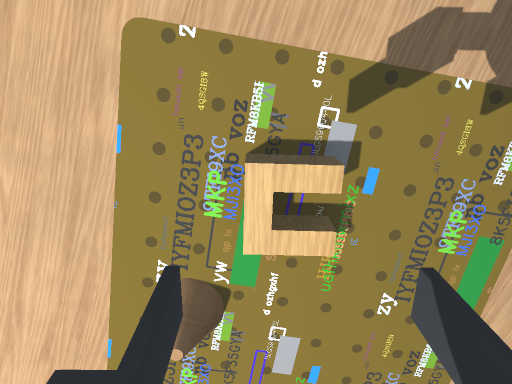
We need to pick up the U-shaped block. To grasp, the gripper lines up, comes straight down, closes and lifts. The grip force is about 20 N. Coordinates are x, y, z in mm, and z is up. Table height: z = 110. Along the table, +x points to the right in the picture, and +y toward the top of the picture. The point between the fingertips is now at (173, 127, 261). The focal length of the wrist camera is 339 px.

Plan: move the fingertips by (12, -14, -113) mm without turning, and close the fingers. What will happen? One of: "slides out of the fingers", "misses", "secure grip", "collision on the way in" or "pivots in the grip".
misses
